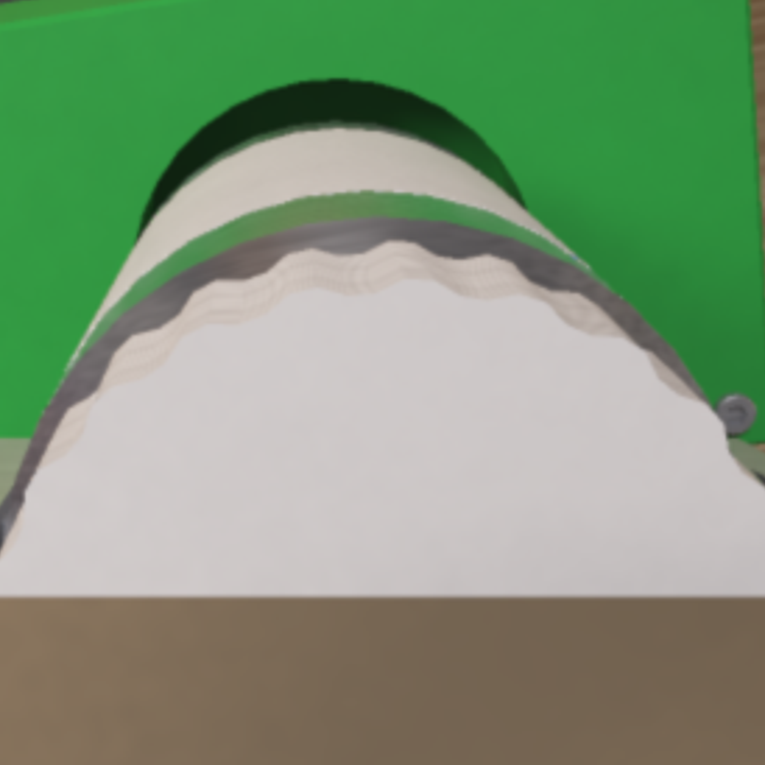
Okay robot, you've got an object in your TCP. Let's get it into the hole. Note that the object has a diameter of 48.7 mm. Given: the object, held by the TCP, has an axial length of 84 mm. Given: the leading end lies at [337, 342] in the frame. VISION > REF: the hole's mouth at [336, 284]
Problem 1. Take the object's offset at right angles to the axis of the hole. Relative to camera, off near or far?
Far
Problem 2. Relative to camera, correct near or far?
Near
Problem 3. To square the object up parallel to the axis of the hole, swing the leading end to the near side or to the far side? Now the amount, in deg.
near side, 4°
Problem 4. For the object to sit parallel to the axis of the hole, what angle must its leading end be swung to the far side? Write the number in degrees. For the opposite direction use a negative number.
-4
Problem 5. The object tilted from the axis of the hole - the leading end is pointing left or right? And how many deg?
left, 1°
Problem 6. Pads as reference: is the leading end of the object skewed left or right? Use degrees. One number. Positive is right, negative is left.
-3
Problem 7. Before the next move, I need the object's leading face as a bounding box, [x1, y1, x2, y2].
[135, 140, 536, 531]
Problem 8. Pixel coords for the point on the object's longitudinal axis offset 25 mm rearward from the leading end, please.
[347, 403]
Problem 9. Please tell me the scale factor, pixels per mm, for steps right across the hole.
8.1
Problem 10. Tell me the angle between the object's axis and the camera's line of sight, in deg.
13°
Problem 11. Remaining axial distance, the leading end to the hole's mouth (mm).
19.2 mm
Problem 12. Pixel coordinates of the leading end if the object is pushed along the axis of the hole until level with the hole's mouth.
[333, 295]
